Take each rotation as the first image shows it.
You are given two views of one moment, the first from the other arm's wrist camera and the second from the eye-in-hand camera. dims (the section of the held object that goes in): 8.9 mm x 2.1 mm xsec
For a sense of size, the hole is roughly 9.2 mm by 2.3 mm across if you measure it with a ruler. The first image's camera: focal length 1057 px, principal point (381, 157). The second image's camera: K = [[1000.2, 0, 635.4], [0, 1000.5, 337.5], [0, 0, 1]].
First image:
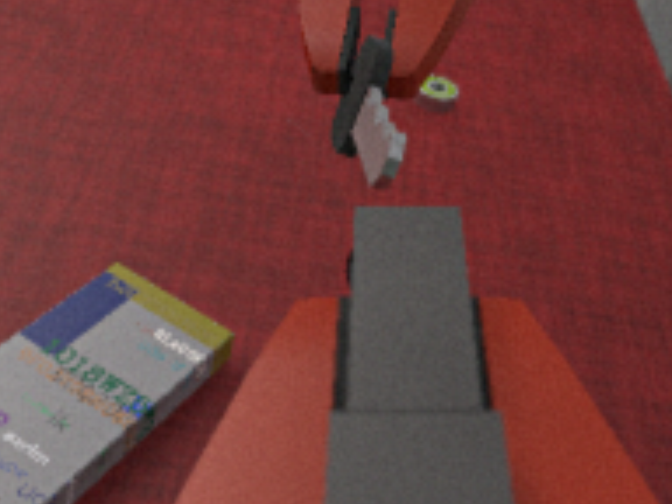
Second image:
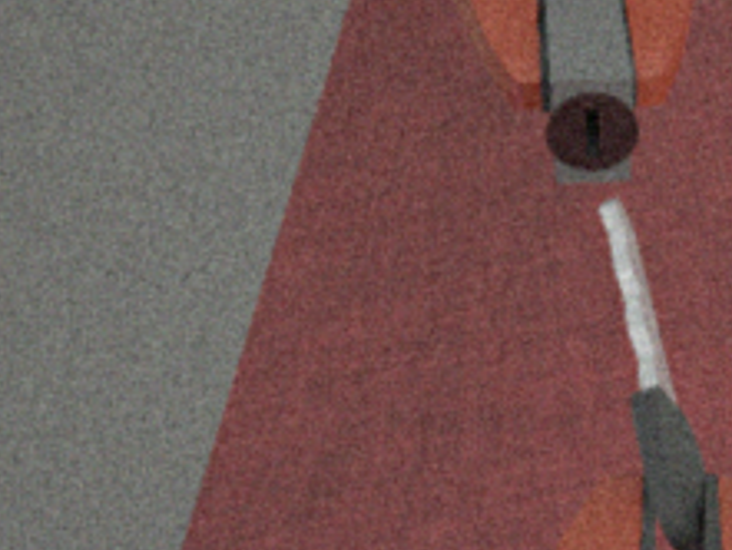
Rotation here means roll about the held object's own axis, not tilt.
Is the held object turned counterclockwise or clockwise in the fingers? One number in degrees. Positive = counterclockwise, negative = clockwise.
-18.8
